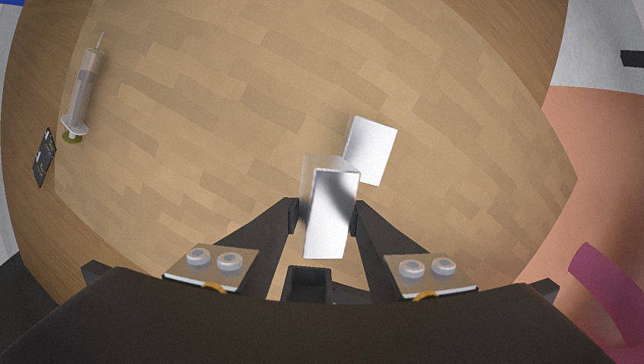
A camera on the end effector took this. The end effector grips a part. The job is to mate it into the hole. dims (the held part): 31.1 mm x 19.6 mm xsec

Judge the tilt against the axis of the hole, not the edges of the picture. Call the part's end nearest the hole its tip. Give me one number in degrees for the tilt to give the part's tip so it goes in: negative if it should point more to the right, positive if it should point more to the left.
-3.6°

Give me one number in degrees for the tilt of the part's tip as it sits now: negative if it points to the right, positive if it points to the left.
+3.6°

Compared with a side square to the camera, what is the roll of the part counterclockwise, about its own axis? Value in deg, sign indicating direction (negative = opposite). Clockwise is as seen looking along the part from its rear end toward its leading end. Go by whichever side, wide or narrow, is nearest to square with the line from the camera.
+15.7

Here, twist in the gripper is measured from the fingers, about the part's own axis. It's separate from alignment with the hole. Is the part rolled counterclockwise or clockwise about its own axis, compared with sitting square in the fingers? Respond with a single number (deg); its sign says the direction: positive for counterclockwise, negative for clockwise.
+13.2

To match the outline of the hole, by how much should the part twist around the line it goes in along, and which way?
Clockwise, 13.0°.

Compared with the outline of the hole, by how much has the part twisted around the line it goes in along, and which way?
Anticlockwise, 13.0°.

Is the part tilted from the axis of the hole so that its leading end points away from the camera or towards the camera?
Away
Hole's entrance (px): (308, 284)
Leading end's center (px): (317, 241)
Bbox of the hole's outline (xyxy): [285, 267, 327, 305]
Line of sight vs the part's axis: 58.7 deg
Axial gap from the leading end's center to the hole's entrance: 28.3 mm
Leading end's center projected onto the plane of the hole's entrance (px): (313, 285)
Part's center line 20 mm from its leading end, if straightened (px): (320, 204)
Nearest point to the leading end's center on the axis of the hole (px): (311, 241)
